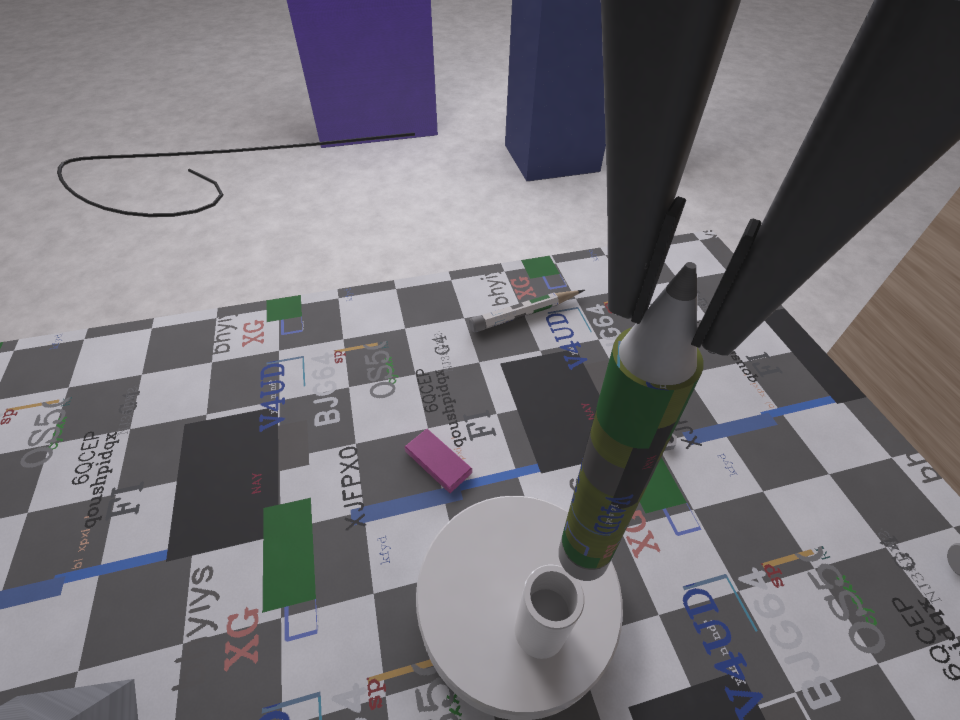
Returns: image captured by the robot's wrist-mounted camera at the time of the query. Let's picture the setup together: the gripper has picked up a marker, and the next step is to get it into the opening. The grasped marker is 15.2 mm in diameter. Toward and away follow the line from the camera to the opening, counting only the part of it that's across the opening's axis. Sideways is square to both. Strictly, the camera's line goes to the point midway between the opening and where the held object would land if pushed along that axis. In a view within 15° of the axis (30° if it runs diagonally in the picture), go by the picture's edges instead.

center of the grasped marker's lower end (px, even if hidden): [583, 556]
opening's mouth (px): [553, 595]
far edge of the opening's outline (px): [563, 574]
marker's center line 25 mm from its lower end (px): [596, 520]
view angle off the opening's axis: 18 degrees
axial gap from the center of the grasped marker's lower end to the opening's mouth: 28.3 mm
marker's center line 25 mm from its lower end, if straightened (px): [598, 522]
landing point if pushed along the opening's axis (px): [569, 585]
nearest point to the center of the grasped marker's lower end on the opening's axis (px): [565, 567]

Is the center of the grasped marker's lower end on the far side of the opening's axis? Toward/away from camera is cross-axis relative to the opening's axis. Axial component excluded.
yes

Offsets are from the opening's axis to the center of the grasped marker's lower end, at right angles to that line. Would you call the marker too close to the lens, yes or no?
No

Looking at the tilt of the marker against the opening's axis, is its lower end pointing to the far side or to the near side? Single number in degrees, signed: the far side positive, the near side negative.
-1

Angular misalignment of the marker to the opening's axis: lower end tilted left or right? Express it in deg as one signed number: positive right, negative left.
2
